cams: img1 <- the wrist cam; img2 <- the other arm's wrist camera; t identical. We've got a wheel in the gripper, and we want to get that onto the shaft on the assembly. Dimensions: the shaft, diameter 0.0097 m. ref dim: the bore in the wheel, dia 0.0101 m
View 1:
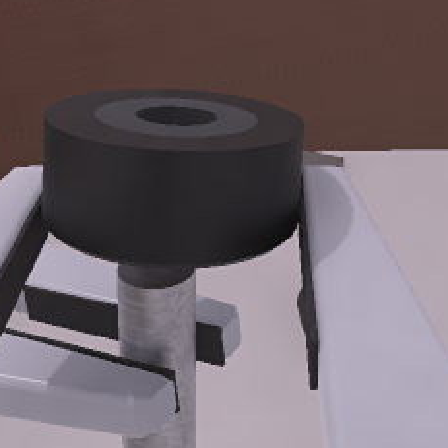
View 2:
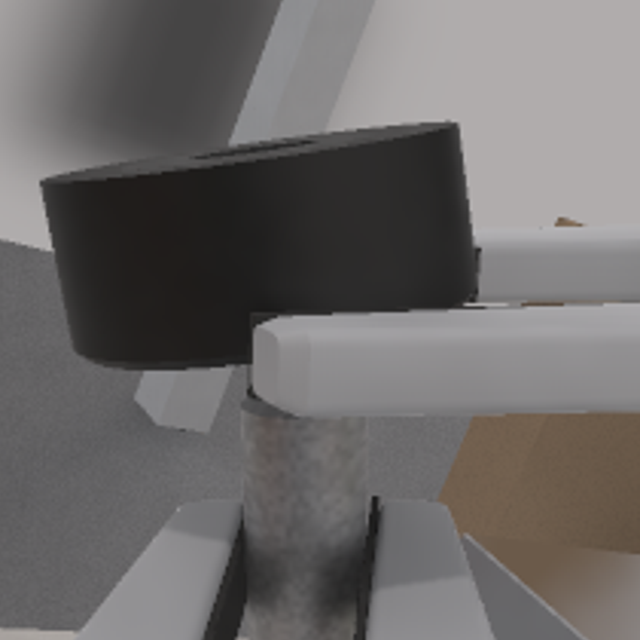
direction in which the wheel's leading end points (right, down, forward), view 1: [-0.07, 0.98, 0.16]

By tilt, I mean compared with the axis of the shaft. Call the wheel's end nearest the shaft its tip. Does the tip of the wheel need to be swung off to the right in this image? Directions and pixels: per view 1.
Yes.
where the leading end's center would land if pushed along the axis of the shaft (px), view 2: (282, 399)
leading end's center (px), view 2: (280, 319)
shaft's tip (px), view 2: (303, 403)

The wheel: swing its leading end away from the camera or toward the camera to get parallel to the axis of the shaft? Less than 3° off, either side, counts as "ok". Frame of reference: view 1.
away

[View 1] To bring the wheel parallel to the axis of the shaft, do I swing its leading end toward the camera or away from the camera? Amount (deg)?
away, 6°

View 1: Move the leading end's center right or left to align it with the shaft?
left

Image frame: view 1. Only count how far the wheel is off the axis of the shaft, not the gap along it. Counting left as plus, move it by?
1.9 mm
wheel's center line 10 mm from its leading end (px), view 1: (175, 140)
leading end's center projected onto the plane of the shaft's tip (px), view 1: (171, 263)
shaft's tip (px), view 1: (156, 267)
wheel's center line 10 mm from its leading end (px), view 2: (260, 191)
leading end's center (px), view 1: (171, 218)
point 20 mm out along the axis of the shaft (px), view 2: (297, 141)
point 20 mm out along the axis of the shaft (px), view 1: (153, 117)
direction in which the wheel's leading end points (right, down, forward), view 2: [0.13, 0.97, 0.21]

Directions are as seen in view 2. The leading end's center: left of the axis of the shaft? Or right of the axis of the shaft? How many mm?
left, 1.6 mm

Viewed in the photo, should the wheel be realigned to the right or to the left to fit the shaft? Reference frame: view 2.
Right

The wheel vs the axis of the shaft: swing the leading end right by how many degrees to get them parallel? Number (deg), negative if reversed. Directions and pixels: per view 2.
-7

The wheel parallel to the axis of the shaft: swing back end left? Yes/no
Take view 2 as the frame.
no
